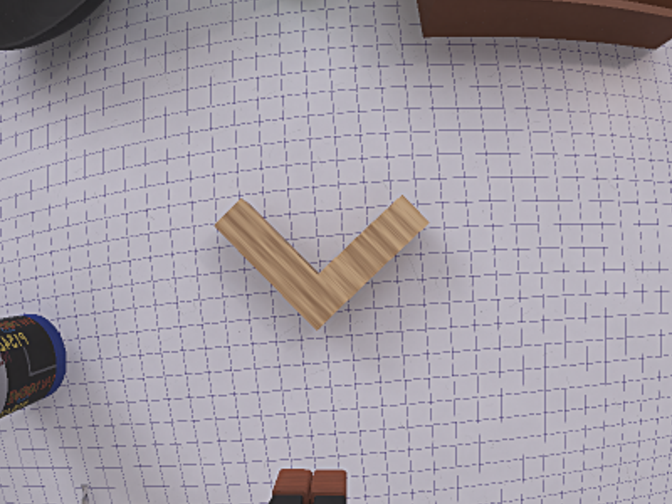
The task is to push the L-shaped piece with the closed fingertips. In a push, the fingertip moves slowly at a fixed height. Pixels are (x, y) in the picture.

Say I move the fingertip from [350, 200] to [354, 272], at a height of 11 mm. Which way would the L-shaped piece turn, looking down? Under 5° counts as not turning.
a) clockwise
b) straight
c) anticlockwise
a
